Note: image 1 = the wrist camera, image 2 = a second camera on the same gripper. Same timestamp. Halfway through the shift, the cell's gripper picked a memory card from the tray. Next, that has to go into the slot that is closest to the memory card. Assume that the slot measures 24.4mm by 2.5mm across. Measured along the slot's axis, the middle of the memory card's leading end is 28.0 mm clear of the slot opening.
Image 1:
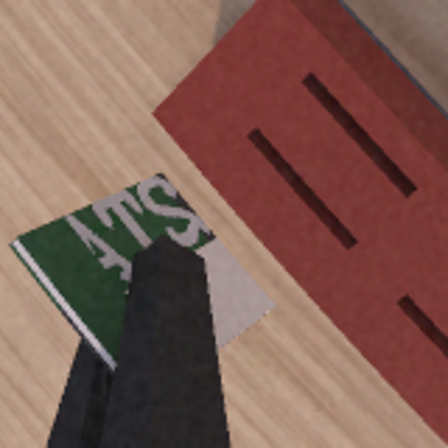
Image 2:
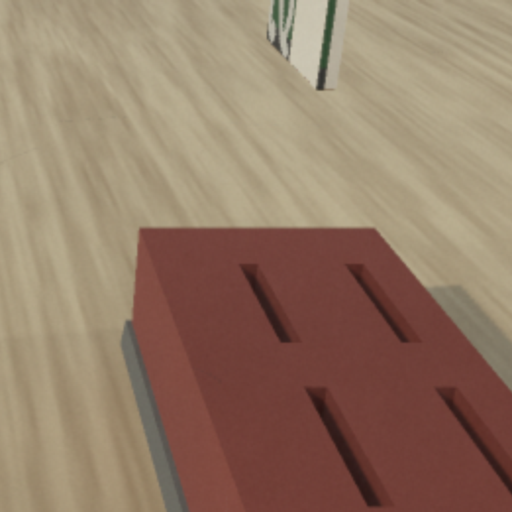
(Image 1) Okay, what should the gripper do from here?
It's lined up and straight, so slide it straight in.
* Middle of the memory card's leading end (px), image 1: (214, 242)
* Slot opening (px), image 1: (301, 188)
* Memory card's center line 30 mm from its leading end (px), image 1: (86, 317)
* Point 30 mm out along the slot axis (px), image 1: (207, 246)
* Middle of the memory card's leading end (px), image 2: (298, 63)
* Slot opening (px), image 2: (268, 300)
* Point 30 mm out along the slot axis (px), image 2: (301, 44)
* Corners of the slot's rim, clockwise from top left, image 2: (238, 264), (257, 264), (302, 342), (280, 342)
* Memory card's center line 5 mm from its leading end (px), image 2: (304, 16)
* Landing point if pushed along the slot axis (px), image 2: (267, 300)
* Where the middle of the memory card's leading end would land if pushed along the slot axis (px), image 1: (301, 189)
